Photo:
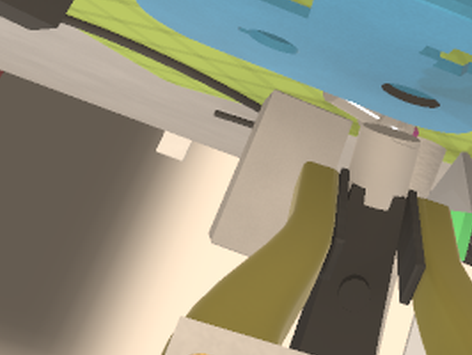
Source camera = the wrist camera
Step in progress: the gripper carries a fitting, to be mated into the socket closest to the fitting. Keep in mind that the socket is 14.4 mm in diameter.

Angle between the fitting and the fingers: 72.0°
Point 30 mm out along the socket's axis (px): (368, 226)

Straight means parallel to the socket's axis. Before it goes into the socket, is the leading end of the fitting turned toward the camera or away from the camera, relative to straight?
toward

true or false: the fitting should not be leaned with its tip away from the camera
false
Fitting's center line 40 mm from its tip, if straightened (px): (324, 337)
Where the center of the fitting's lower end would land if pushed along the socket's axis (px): (407, 82)
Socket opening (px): (410, 95)
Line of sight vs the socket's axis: 76.1°

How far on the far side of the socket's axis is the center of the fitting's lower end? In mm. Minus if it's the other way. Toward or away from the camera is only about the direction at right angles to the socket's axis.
-10.3
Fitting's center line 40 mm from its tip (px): (339, 321)
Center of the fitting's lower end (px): (391, 132)
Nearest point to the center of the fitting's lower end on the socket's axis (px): (395, 142)
